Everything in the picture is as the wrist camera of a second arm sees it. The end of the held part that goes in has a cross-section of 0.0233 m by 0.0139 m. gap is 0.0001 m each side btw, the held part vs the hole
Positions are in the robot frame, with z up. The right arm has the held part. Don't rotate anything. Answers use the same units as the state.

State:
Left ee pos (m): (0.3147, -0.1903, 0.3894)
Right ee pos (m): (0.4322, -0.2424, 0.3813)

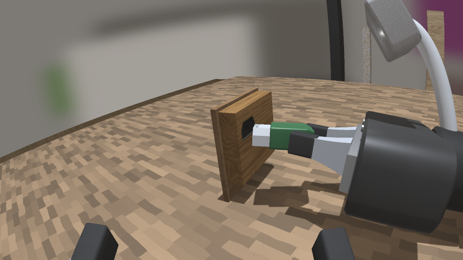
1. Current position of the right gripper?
(0.4322, -0.2424, 0.3813)
